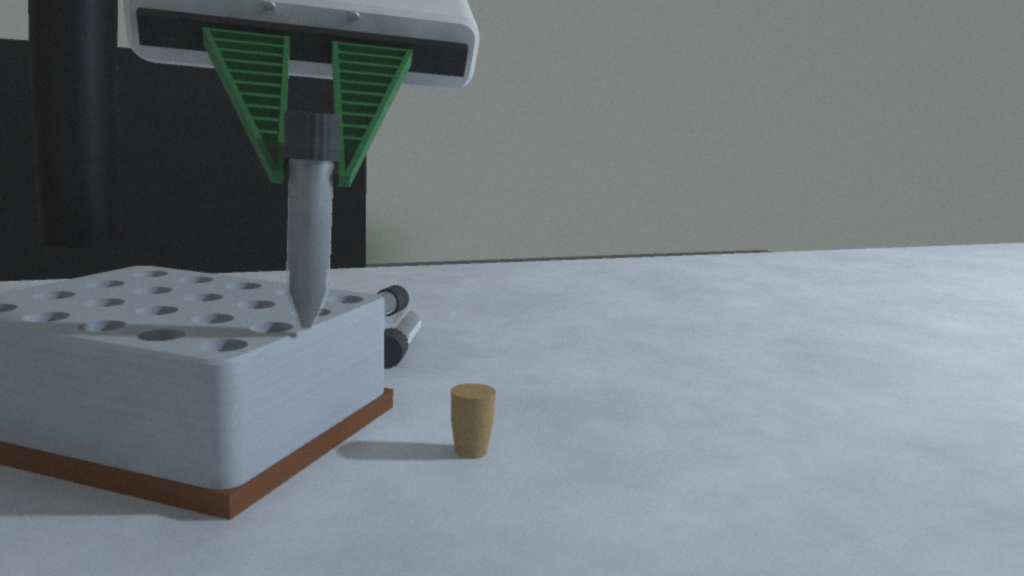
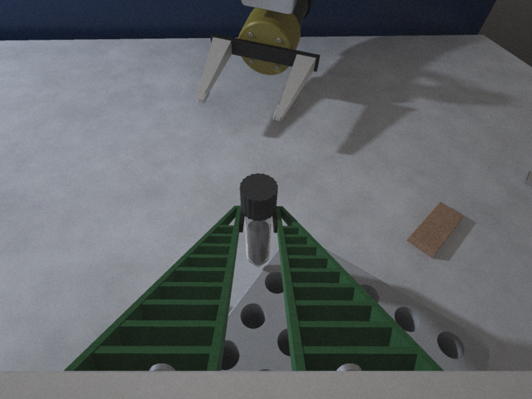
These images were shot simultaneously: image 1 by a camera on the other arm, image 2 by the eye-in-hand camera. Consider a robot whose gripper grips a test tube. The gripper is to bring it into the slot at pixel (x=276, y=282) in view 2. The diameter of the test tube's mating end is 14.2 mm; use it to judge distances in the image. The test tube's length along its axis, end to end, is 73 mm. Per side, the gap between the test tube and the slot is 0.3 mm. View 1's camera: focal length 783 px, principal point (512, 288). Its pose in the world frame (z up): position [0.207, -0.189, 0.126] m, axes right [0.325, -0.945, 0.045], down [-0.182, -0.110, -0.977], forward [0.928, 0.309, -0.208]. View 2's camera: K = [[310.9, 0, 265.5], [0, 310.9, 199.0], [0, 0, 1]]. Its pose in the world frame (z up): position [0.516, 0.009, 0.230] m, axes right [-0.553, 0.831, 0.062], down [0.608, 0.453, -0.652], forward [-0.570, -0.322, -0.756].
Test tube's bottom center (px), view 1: (306, 329)
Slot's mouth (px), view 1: (271, 327)
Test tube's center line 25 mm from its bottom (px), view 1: (308, 258)
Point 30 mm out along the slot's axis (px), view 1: (270, 243)
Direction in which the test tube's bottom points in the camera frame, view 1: [-0.08, 0.98, 0.20]
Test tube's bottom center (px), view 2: (257, 265)
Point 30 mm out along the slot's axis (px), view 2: (281, 257)
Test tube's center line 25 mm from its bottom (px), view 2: (258, 243)
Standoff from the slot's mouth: 2 mm
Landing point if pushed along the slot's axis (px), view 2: (257, 266)
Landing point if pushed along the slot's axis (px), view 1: (306, 334)
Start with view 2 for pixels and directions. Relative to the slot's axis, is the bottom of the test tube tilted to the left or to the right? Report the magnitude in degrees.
2° right
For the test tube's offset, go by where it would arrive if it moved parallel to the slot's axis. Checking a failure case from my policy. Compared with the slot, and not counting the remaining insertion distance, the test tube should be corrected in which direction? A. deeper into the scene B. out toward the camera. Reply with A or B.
B
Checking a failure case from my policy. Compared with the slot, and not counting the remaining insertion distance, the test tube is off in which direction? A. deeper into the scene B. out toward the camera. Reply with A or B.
A
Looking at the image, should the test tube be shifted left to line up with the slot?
No
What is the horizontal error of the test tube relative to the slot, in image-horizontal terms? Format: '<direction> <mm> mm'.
left 13 mm
